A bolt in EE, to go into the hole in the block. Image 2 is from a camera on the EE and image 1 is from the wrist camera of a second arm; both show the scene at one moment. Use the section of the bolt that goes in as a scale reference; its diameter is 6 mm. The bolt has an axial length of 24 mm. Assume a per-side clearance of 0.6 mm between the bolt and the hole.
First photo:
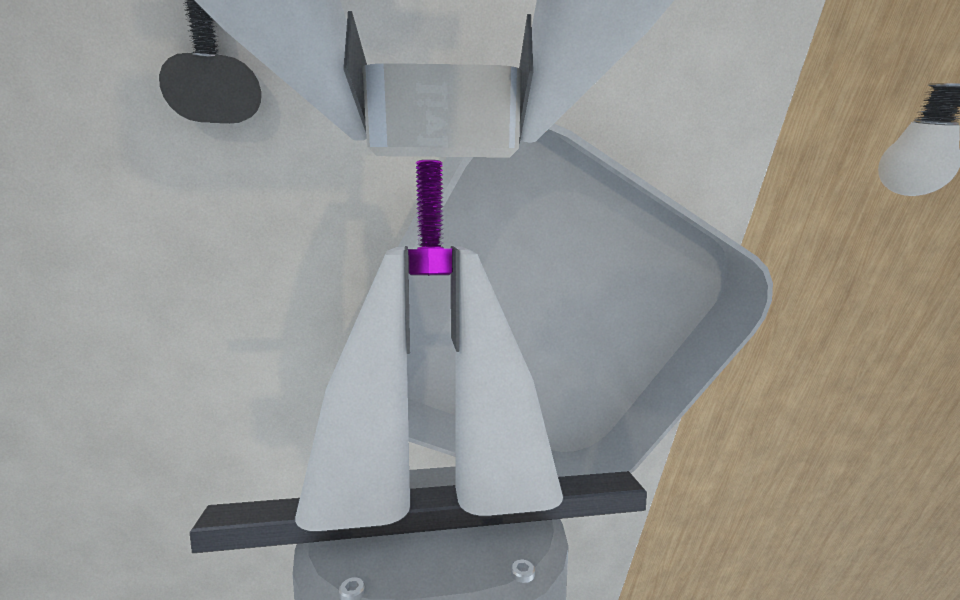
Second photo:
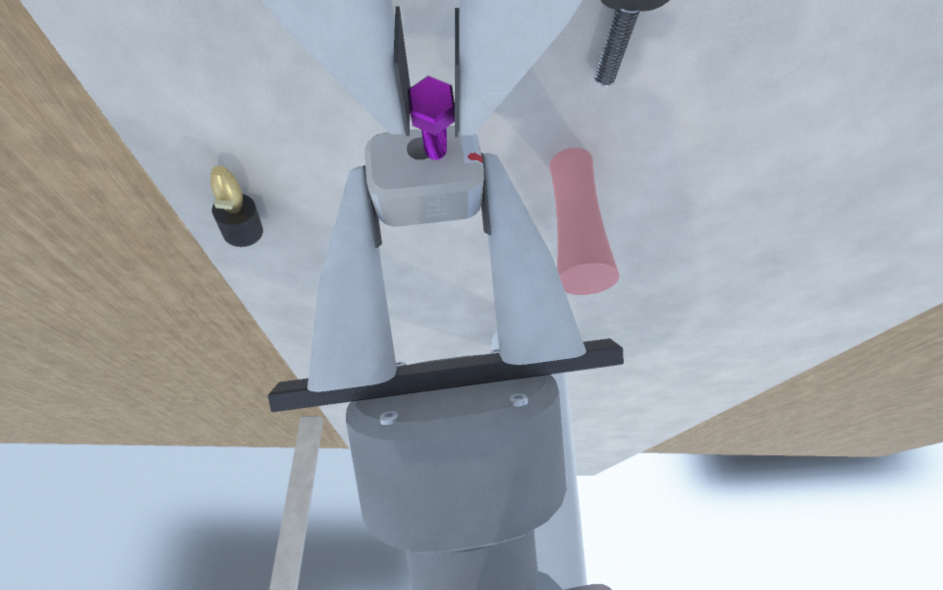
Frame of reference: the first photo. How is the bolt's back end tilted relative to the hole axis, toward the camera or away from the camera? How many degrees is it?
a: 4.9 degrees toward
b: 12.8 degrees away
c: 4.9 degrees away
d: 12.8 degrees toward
d
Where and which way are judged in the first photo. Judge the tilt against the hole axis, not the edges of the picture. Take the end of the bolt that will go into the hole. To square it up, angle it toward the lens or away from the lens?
Toward the lens
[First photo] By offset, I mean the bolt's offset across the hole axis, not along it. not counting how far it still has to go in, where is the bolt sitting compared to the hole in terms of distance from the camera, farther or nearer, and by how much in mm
nearer, 1.6 mm
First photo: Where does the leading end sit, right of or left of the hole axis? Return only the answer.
left
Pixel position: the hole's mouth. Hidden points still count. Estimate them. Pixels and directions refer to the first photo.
(447, 156)
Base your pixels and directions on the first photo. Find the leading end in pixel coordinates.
(429, 162)
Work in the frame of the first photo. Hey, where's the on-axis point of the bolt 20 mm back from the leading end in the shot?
(430, 256)
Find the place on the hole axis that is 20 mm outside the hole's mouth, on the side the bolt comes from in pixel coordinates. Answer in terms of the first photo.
(448, 247)
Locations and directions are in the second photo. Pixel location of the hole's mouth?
(420, 148)
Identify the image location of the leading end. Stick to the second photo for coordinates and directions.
(435, 149)
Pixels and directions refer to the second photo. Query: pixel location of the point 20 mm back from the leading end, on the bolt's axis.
(432, 108)
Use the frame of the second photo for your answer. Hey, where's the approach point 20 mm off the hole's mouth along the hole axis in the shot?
(412, 89)
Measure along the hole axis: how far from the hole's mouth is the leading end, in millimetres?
1.2 mm
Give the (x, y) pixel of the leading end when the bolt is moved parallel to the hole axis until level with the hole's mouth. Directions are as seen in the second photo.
(435, 152)
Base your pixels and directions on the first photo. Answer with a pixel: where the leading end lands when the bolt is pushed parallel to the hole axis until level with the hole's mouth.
(429, 156)
